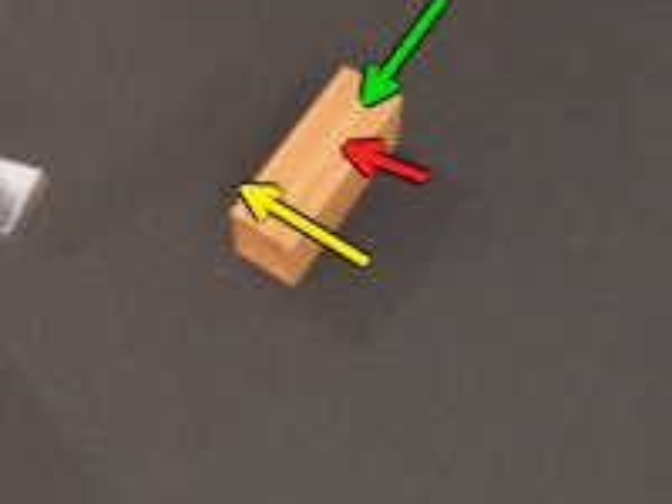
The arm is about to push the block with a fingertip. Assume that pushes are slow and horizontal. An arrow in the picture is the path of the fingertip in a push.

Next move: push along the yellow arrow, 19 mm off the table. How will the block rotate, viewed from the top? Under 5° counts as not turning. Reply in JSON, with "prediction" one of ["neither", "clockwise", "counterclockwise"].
{"prediction": "clockwise"}
